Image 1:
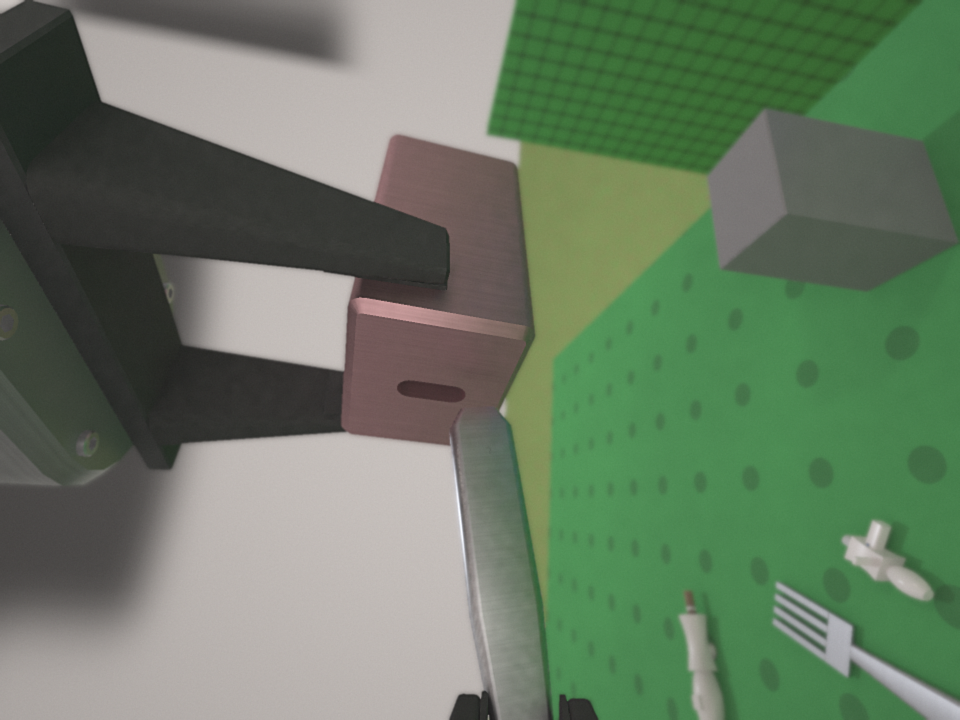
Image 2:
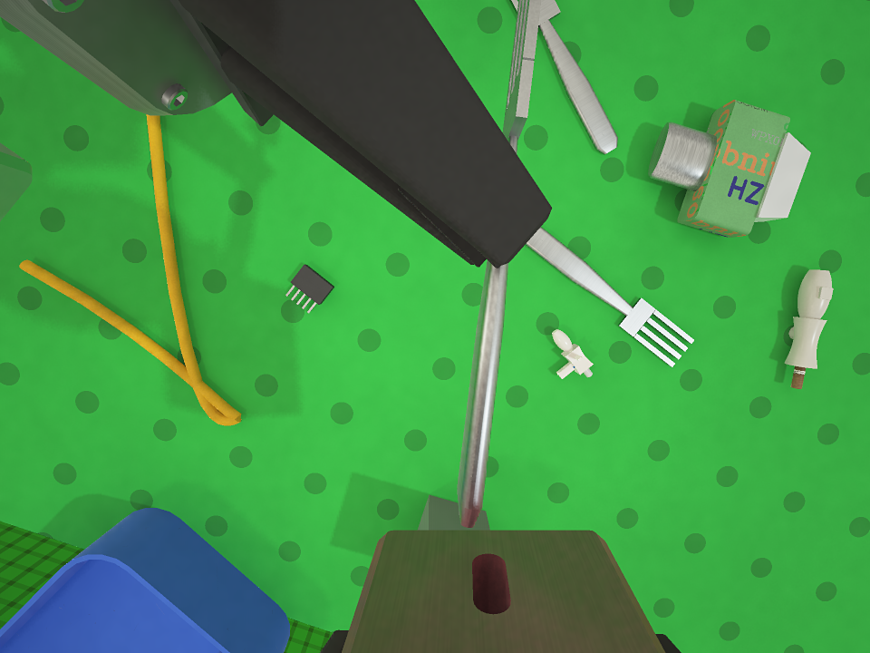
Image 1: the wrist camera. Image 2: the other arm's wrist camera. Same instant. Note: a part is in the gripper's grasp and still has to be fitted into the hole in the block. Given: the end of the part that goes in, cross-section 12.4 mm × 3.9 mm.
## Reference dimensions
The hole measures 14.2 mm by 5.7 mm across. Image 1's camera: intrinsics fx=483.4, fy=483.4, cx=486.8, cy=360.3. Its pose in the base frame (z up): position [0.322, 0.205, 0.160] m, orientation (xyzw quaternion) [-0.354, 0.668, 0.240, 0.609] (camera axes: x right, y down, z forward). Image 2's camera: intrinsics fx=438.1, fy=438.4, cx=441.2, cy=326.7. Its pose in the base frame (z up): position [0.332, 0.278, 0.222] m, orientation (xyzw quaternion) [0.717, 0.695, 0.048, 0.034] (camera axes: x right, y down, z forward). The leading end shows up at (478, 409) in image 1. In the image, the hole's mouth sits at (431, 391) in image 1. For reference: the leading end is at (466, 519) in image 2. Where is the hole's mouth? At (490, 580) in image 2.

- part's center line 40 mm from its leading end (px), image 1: (511, 644)
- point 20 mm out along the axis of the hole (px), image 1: (424, 482)
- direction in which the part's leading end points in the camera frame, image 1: [-0.14, -0.86, 0.48]
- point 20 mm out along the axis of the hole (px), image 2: (487, 462)
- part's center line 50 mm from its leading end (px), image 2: (498, 248)
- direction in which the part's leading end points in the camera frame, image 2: [-0.13, 0.99, -0.05]
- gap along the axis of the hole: 5.4 mm
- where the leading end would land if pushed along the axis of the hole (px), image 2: (467, 547)
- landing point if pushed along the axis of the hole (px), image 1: (478, 387)
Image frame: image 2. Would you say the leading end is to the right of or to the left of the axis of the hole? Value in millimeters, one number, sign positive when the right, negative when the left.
-3.9
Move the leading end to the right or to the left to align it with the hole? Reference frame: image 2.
right
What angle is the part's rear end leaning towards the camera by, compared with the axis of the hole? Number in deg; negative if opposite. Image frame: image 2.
-10
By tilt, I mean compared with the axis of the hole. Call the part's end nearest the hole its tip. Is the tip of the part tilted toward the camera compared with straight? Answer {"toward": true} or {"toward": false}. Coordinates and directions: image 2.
{"toward": true}
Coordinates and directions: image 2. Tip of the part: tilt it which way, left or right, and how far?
8° to the right
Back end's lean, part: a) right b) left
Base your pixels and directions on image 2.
a
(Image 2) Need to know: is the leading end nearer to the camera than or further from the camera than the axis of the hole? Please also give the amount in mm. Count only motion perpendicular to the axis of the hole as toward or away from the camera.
further, 8.8 mm
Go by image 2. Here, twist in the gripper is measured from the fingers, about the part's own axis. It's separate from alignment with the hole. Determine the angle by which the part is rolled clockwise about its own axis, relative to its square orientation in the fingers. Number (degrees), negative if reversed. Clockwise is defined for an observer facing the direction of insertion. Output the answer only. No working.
13
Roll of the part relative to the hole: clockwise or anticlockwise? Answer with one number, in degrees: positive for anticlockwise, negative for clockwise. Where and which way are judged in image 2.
4
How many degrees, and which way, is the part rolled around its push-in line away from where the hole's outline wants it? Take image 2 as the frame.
4° counterclockwise.
